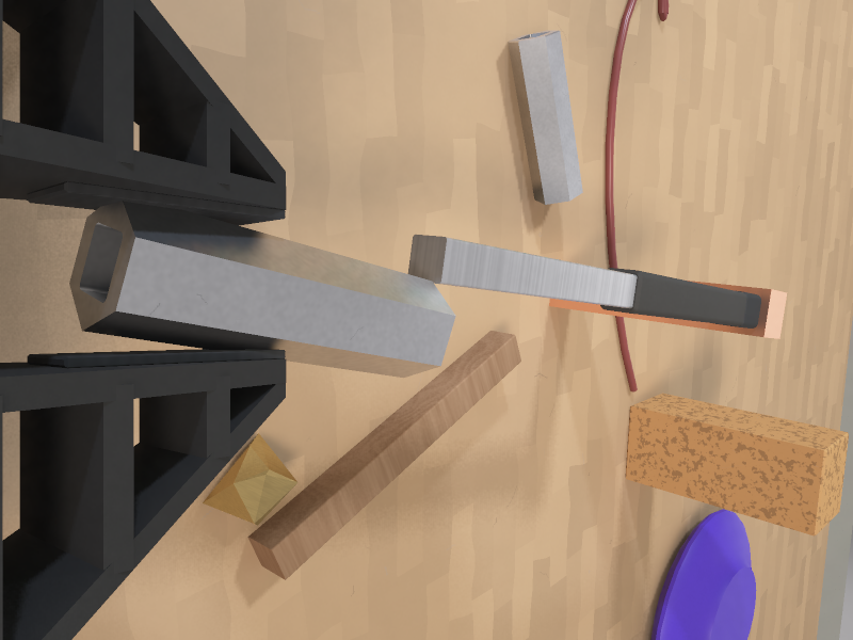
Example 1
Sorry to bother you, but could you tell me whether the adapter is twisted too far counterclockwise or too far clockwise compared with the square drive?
Clockwise
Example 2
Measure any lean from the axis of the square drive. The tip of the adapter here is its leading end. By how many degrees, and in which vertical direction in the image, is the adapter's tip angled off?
6° down
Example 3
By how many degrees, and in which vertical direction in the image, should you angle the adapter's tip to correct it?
6° up
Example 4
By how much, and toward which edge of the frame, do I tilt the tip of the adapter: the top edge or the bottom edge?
6° toward the top edge
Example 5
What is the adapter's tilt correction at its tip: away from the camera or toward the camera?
The tip needs 2° away from the camera.
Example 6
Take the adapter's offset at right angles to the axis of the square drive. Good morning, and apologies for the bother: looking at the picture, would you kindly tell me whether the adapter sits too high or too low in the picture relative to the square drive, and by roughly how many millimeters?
Too low, by 10 mm
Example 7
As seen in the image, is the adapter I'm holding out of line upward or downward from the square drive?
downward
